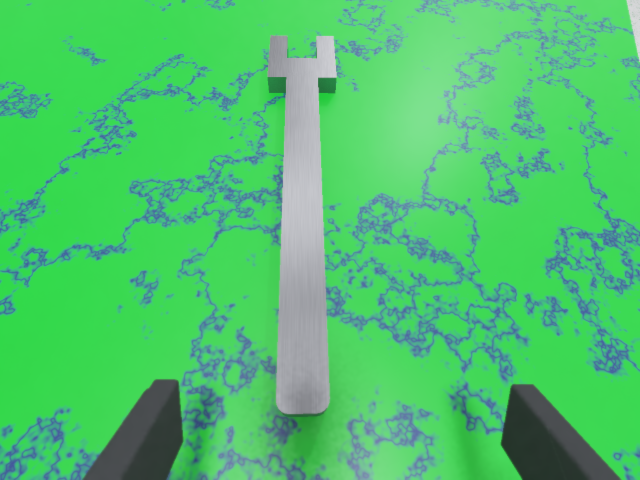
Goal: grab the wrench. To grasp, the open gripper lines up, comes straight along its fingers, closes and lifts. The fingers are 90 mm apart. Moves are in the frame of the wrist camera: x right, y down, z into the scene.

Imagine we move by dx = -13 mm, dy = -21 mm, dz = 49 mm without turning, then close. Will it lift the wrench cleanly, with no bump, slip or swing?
No

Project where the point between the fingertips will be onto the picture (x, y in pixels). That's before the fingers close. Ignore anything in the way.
(304, 307)
